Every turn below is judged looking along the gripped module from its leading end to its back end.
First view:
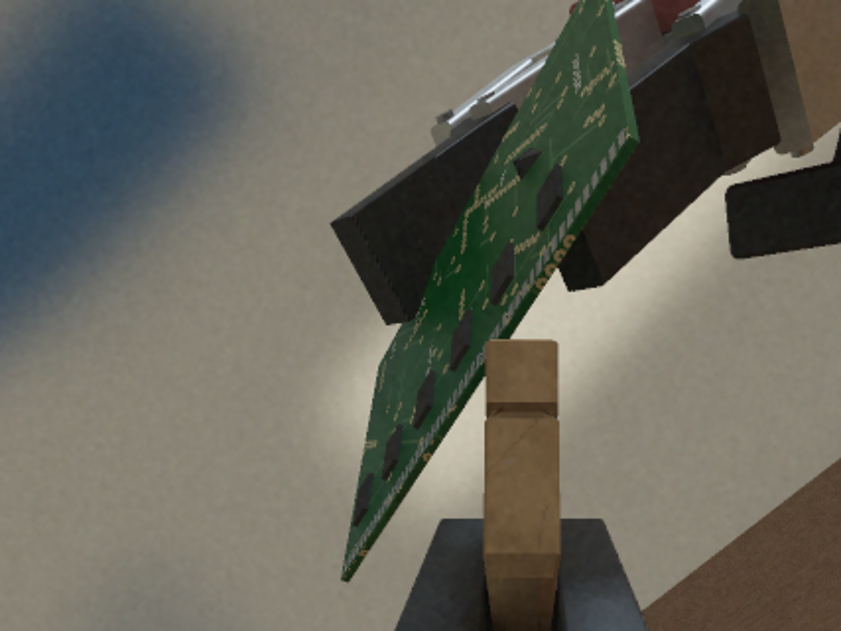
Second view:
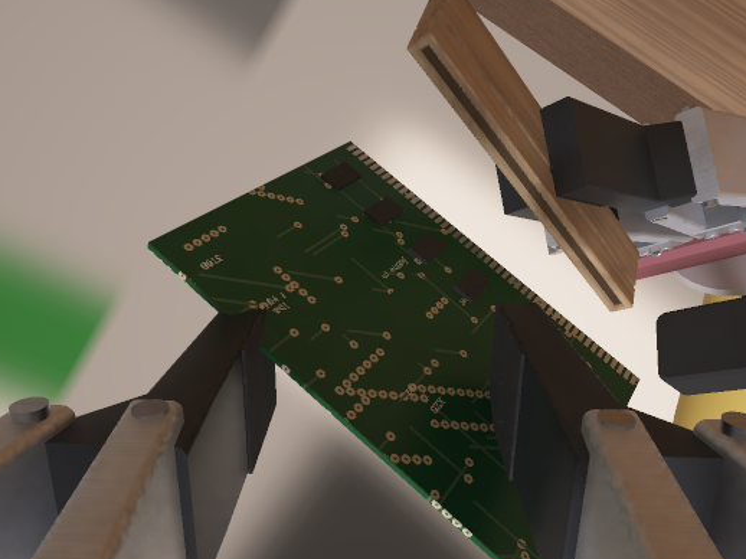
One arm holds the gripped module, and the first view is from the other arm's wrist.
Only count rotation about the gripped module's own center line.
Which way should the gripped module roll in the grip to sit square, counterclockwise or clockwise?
Clockwise
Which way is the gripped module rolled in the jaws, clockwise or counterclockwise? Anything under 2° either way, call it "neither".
Counterclockwise
